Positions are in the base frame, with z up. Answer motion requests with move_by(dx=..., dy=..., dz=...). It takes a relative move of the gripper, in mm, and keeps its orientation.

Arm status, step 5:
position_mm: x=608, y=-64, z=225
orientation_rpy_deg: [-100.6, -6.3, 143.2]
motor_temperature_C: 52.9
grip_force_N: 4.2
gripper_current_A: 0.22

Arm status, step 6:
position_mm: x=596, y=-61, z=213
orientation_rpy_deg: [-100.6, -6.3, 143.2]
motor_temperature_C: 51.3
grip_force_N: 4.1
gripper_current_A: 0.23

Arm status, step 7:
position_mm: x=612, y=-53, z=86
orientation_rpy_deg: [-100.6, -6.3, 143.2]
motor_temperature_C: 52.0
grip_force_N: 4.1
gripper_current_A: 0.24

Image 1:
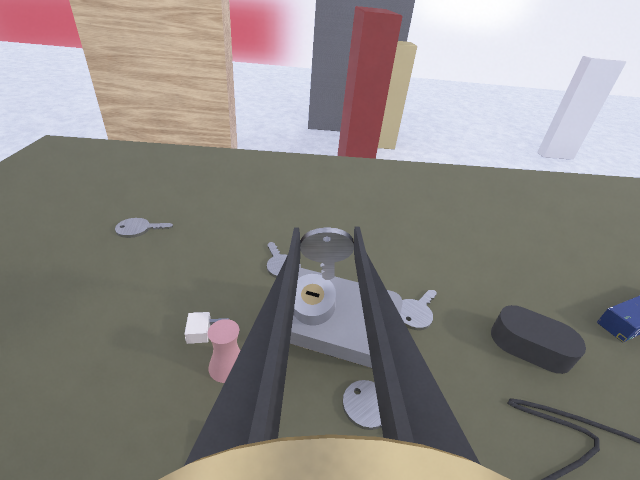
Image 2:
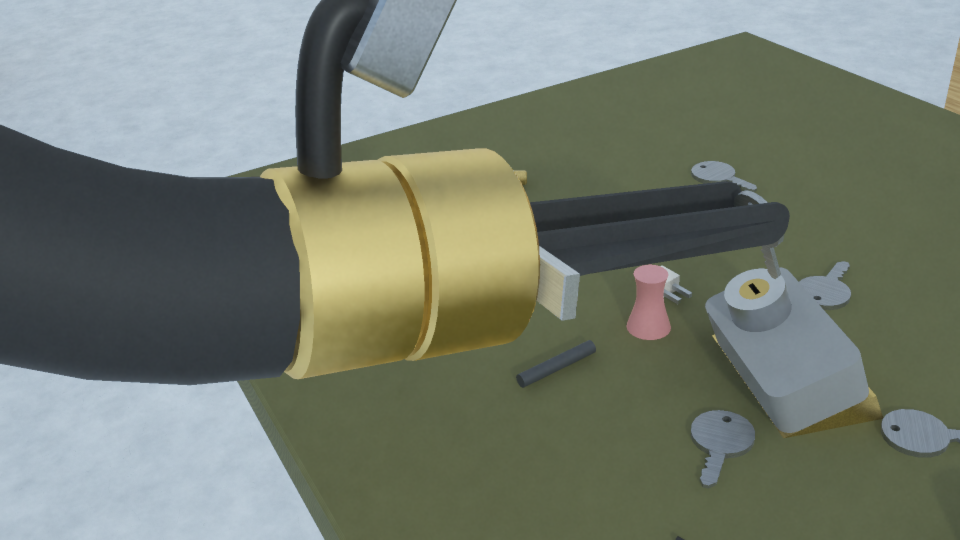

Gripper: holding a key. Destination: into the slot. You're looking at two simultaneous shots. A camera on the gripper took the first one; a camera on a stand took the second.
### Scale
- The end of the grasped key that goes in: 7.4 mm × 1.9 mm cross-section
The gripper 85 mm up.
move_by(dx=0, dy=0, dz=85)
